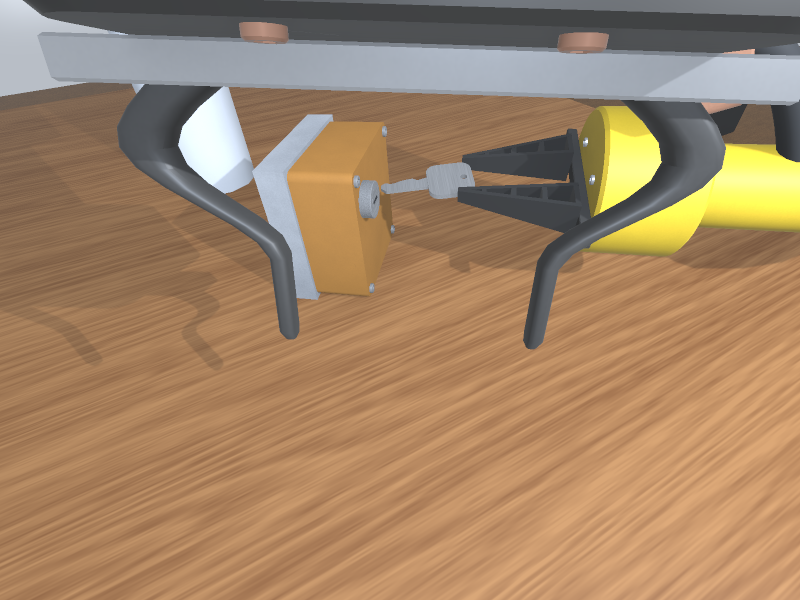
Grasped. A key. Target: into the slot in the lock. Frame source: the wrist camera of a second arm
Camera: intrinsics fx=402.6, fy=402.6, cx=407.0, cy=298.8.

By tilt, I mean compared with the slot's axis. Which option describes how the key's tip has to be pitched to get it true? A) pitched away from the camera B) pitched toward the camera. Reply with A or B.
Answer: A
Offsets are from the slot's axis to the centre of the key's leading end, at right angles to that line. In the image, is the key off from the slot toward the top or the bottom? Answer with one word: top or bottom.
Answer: top
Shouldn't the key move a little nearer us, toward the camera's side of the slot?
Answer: Yes
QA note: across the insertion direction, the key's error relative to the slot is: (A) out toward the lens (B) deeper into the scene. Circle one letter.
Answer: B
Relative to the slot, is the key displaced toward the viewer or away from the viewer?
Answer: Away from the viewer
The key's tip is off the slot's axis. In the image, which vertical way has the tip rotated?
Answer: Down
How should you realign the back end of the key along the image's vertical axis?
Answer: Tilt it down
